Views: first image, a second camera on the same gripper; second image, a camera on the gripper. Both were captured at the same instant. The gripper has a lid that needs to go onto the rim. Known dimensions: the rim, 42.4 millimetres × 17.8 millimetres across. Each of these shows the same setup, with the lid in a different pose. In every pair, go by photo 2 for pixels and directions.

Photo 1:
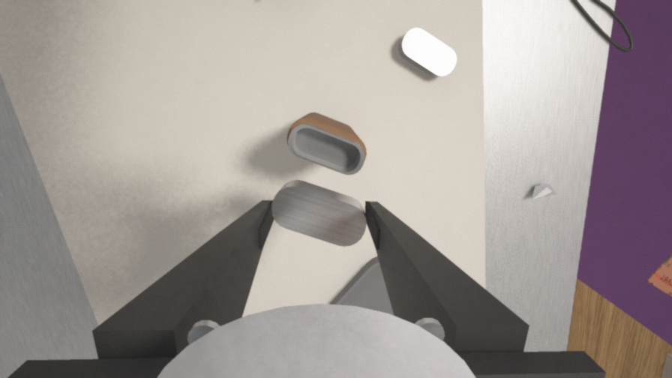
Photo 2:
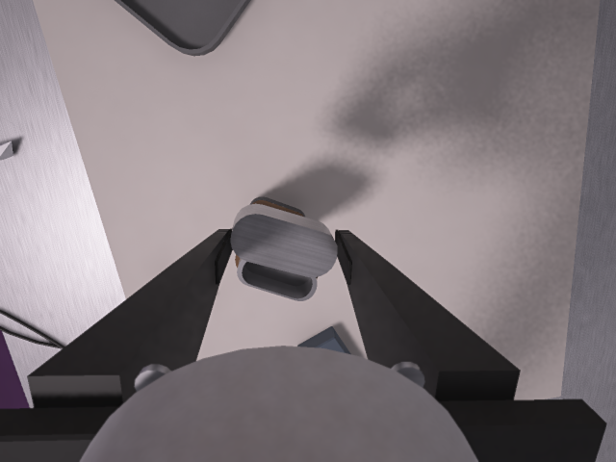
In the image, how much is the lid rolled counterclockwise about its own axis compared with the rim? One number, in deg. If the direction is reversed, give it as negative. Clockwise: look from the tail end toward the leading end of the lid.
2
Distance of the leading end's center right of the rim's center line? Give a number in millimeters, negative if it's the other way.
3.2
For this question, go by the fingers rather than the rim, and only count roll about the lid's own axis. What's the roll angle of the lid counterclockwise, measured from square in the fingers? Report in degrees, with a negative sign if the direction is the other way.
-17
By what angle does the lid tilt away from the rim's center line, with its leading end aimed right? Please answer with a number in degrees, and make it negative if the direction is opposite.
-3
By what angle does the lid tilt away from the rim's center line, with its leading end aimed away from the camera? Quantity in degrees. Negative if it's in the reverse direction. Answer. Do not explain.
-1
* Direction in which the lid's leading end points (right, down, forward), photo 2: [-0.12, -0.32, 0.94]

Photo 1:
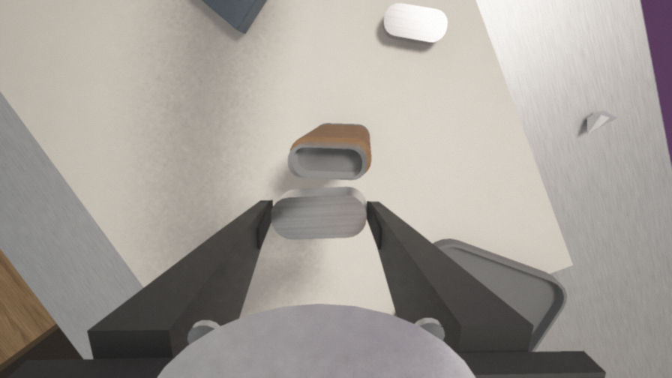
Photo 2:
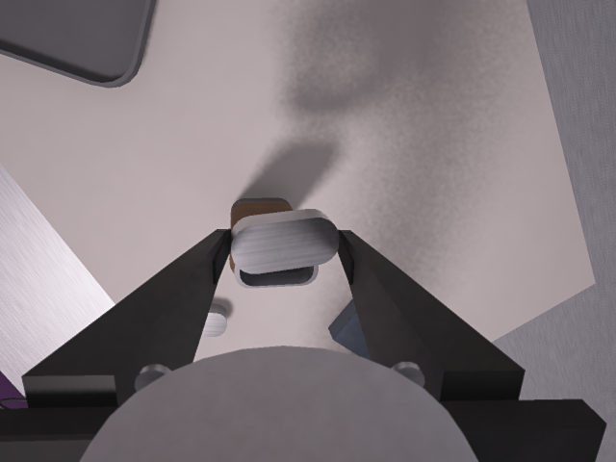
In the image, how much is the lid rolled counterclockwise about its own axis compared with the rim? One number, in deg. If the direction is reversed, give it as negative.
6
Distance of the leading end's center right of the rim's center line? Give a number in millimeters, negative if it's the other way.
7.4
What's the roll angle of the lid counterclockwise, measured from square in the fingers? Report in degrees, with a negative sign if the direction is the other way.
6
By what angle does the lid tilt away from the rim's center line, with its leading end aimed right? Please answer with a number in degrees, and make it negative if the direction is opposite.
-1
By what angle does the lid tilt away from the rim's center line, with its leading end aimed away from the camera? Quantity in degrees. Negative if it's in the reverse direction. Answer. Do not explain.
0
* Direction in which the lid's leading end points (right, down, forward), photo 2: [-0.19, -0.29, 0.94]

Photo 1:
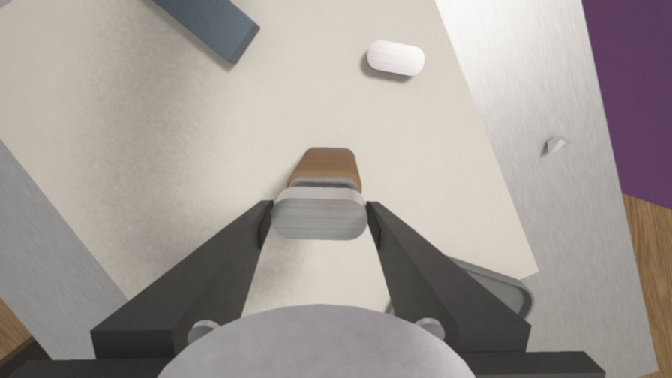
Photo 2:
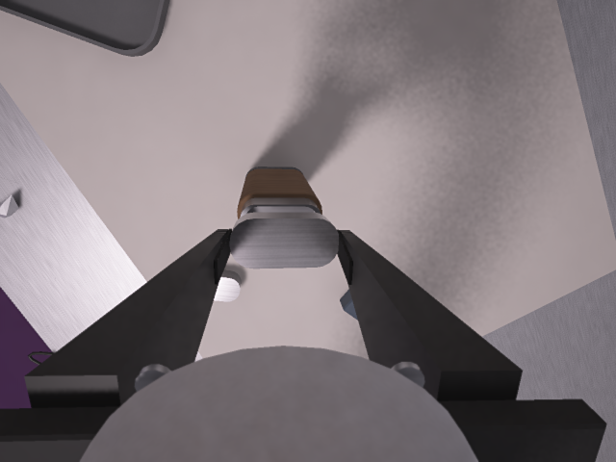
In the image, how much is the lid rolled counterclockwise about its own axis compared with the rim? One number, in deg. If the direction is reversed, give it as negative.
0
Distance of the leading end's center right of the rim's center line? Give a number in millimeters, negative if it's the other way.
-0.2
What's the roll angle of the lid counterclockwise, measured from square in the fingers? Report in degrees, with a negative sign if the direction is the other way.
0
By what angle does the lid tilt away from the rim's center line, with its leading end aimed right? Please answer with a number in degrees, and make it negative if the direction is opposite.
-1
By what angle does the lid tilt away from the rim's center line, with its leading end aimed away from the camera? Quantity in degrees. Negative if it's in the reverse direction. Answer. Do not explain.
5
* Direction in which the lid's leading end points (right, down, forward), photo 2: [-0.12, -0.20, 0.97]

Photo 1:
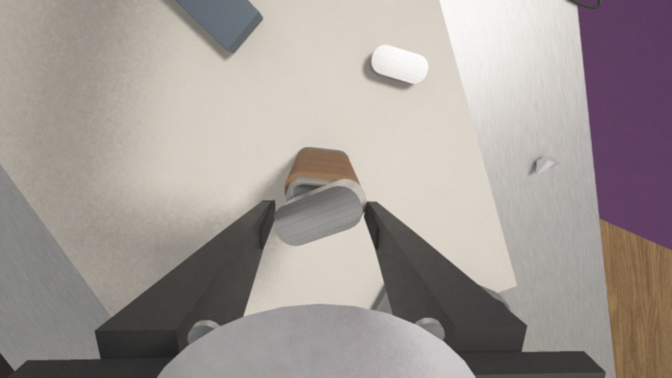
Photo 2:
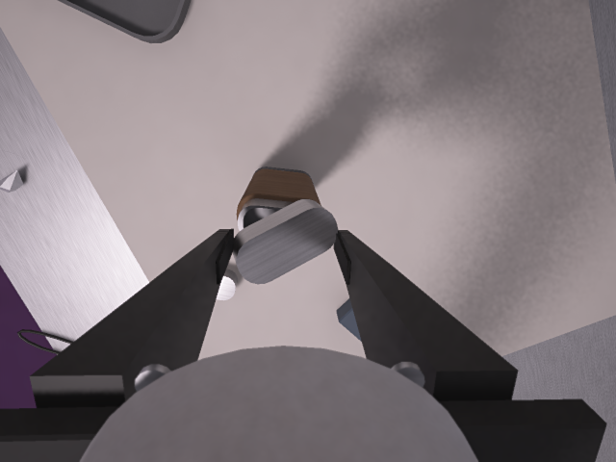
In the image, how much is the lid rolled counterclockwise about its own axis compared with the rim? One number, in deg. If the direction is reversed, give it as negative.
30
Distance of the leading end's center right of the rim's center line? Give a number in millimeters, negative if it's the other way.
-0.1
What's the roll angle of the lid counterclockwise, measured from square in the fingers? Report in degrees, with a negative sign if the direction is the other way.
25
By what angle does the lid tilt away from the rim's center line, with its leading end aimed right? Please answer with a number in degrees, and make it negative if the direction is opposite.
-15
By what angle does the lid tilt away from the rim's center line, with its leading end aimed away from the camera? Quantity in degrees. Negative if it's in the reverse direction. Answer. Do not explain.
-1
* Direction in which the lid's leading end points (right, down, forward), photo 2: [-0.31, -0.30, 0.90]

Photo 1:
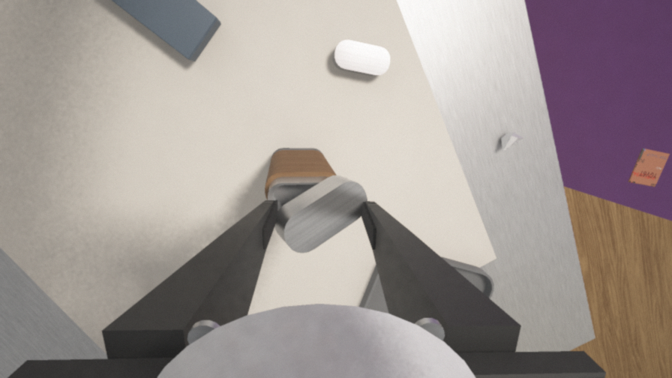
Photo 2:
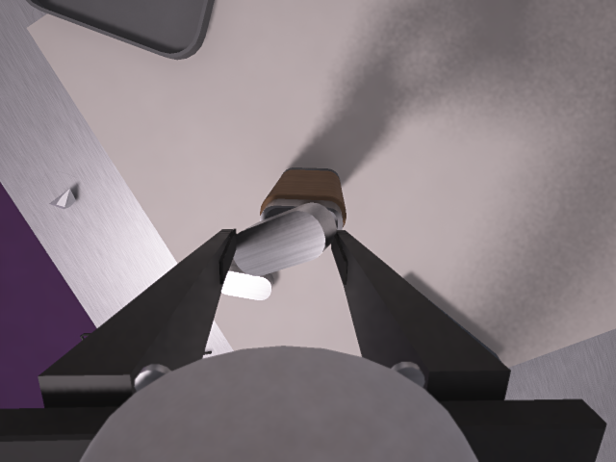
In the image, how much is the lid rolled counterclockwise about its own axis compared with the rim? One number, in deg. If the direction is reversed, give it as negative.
26
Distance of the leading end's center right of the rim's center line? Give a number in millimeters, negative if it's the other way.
-3.7
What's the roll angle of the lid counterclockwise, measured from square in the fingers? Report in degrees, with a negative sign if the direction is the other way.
26
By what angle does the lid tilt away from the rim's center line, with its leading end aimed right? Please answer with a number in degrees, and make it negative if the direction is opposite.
18
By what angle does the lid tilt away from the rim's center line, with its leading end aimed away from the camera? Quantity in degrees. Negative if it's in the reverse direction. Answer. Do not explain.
-5
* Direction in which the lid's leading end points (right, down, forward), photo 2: [0.37, -0.27, 0.89]

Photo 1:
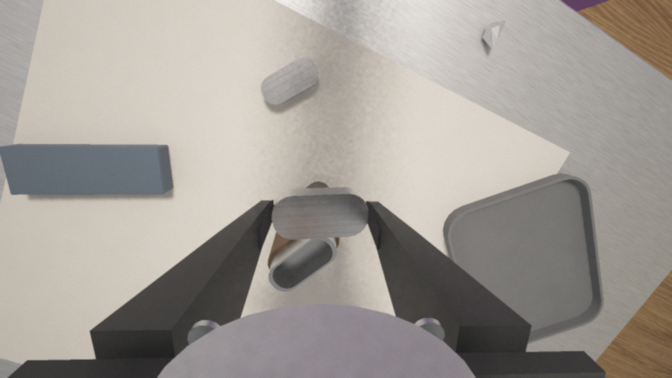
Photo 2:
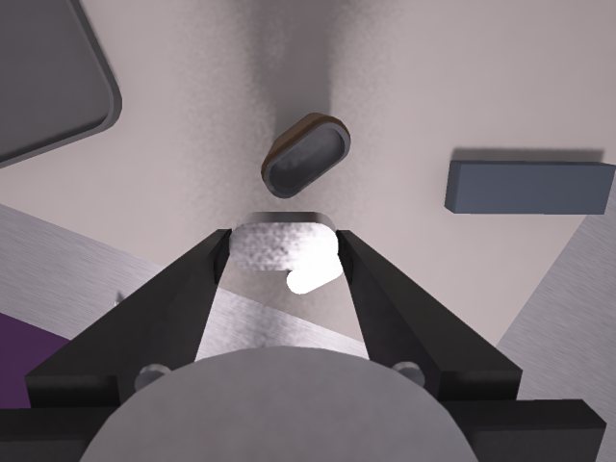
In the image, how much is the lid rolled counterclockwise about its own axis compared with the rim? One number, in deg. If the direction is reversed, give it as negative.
-36
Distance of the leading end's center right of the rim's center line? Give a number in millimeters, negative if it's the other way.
-9.8
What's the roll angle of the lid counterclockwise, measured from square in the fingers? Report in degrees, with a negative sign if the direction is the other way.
2
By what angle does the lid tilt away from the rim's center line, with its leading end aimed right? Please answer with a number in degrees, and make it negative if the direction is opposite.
3
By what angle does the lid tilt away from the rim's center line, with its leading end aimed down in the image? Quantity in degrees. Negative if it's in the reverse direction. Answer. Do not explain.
-2
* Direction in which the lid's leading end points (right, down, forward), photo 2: [0.02, -0.33, 0.94]
